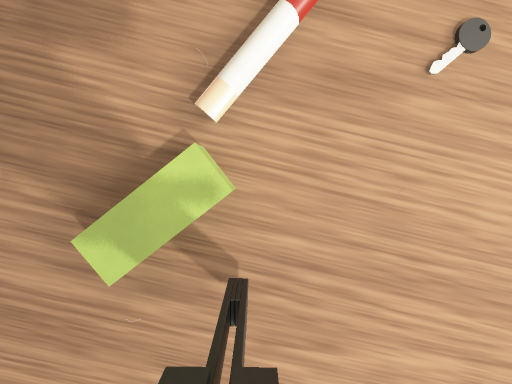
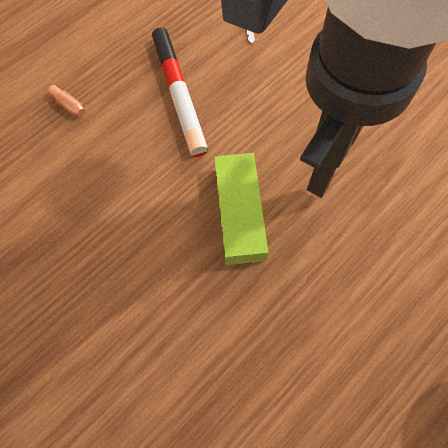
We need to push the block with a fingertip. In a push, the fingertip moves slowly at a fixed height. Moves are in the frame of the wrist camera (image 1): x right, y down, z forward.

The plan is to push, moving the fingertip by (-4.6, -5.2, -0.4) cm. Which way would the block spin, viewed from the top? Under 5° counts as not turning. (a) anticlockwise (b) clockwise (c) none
a

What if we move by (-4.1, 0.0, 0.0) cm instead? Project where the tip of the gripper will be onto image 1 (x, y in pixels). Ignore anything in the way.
(170, 289)

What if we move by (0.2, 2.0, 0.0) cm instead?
(241, 322)

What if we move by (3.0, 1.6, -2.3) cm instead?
(294, 339)

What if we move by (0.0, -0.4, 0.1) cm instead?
(238, 281)

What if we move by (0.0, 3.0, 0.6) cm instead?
(239, 334)
